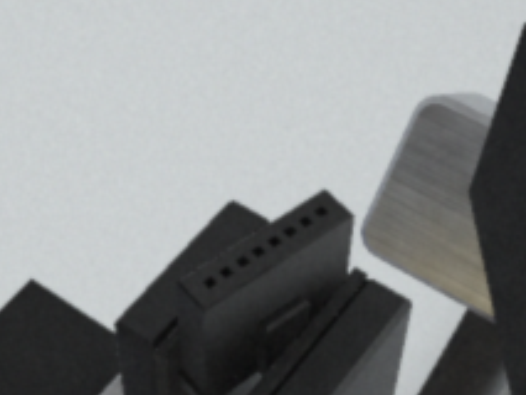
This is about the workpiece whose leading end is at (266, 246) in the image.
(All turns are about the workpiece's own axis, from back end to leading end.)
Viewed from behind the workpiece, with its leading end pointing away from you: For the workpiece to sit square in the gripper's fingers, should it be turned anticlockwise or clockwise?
clockwise
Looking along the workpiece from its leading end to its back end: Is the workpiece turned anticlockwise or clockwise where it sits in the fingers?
clockwise
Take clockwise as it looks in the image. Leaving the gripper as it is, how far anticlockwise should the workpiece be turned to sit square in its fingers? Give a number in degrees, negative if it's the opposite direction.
15
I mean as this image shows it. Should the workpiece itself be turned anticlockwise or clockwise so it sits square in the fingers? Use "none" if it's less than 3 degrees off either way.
anticlockwise
